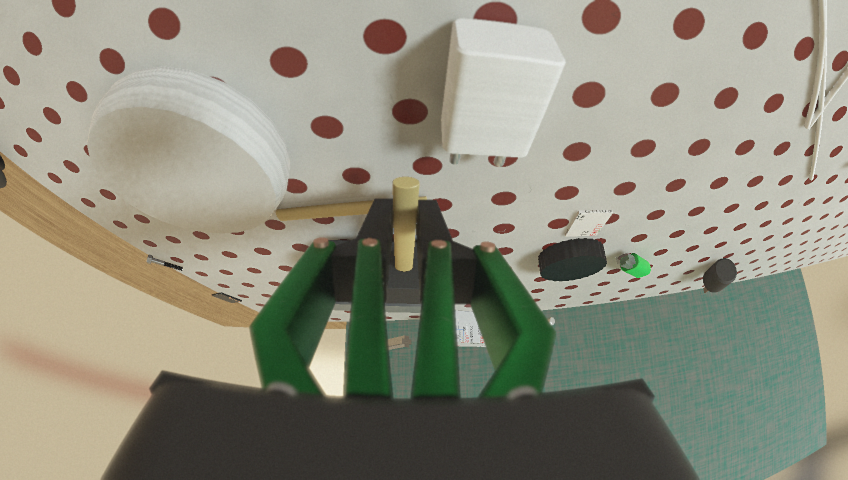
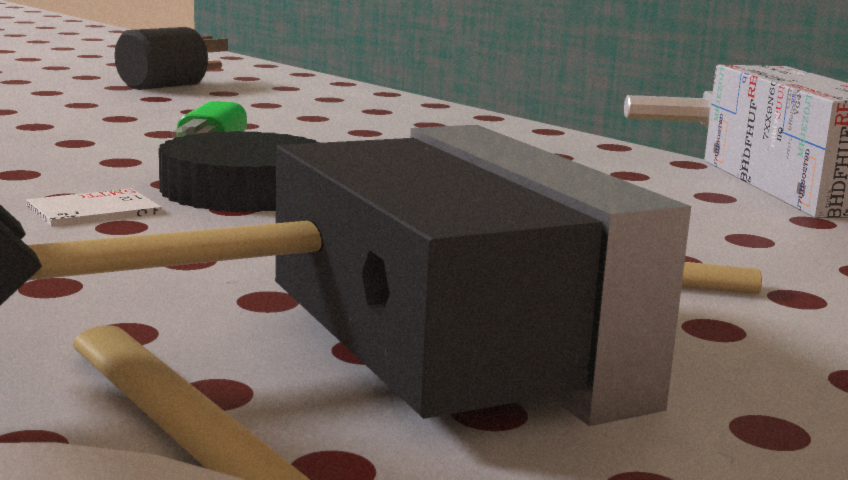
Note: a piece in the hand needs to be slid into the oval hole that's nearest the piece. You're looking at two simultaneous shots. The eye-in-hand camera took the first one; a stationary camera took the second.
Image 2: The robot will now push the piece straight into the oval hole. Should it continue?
Yes. It's lined up and straight, so push it straight in.

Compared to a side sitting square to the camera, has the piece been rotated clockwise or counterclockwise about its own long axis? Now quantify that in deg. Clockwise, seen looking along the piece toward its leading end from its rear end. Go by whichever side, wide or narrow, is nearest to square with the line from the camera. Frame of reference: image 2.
18° clockwise

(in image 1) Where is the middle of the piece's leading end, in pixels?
(403,267)

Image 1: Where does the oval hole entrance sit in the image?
(403,267)

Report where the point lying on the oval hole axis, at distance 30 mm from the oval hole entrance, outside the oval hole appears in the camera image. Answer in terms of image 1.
(404,246)

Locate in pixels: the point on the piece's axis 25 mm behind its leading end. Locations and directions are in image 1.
(404,250)

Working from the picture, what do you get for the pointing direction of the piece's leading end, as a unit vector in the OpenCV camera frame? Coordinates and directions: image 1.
[-0.06, 0.44, 0.90]

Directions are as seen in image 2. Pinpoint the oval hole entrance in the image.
(313,236)

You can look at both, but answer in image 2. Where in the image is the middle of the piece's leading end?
(312,235)

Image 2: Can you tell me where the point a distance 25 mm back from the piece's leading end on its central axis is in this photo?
(190,247)

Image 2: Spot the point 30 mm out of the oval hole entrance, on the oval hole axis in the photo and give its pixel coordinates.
(165,250)

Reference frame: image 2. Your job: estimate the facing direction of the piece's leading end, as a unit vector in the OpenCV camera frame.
[0.89, -0.09, 0.44]

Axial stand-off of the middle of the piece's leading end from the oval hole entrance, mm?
0.2 mm

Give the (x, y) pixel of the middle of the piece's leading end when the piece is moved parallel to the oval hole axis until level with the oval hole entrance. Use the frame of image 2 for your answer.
(313,235)

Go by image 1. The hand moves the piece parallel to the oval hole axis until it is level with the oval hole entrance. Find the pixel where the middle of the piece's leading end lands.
(403,267)
